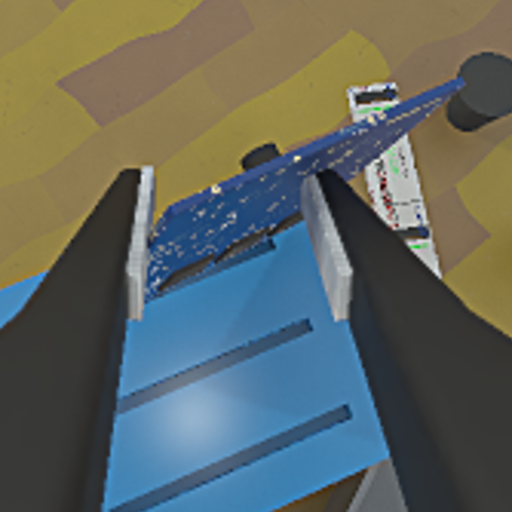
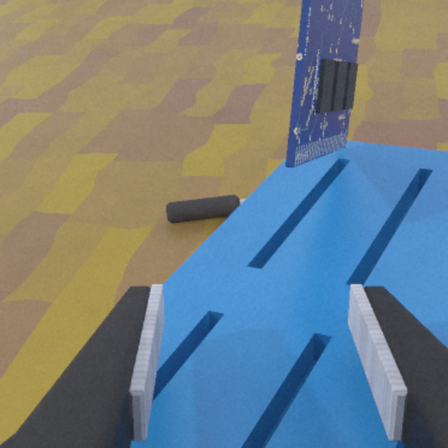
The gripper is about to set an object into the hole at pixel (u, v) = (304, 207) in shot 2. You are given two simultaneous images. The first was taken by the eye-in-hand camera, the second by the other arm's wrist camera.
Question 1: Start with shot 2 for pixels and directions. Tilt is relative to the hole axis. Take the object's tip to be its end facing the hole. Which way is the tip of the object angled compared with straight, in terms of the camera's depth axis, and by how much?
Toward the camera, 17°

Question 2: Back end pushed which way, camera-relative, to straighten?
Toward the camera.

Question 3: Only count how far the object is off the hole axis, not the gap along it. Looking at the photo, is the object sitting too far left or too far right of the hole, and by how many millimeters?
Too far right, 3.5 mm

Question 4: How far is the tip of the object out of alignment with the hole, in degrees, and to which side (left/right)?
7 degrees, left

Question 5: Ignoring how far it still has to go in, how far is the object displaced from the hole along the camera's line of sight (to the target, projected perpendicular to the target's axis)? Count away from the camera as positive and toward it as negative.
+7.3 mm

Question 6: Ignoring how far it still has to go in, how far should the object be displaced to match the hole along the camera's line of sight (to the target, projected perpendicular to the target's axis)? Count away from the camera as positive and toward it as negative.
-7.3 mm

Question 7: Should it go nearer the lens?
Yes
